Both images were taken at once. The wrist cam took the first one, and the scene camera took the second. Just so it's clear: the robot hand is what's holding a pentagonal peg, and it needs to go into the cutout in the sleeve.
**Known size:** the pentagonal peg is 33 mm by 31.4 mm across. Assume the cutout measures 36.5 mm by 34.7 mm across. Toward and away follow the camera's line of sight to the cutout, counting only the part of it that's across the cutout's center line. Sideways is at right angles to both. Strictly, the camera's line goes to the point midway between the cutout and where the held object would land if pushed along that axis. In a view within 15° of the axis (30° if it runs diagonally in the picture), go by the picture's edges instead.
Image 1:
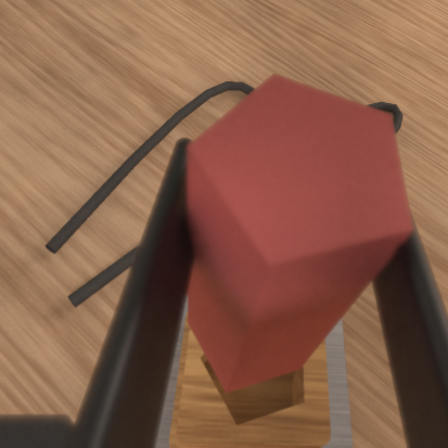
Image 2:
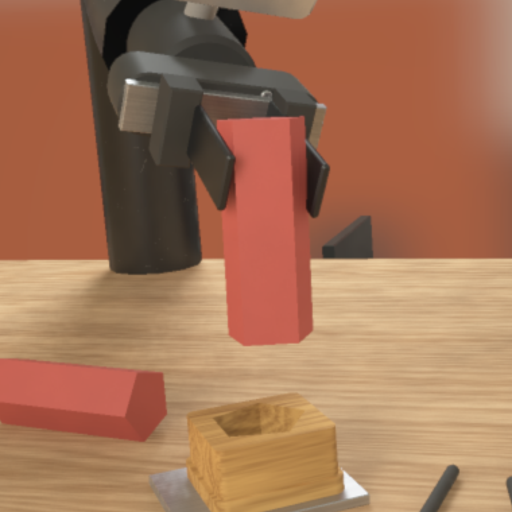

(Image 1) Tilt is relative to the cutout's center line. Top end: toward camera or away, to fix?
away

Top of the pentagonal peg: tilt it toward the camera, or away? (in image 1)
Away

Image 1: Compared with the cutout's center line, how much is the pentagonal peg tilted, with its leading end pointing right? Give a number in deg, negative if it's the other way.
1

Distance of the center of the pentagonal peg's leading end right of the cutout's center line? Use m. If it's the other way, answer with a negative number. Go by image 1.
-0.007

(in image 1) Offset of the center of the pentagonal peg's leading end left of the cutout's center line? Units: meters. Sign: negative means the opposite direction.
0.007
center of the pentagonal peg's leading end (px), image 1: (250, 326)
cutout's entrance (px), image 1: (258, 361)
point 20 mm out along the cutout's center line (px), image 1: (268, 343)
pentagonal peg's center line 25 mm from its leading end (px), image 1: (260, 295)
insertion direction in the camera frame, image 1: [-0.19, 0.66, 0.73]
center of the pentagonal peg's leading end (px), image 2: (271, 336)
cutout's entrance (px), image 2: (259, 419)
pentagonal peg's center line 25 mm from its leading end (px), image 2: (268, 271)
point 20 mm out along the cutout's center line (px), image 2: (255, 370)
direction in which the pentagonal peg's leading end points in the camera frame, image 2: [0.04, 0.99, 0.15]
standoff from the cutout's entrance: 0.032 m
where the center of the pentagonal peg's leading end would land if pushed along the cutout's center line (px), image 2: (277, 416)
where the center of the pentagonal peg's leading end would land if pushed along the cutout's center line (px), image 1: (236, 359)
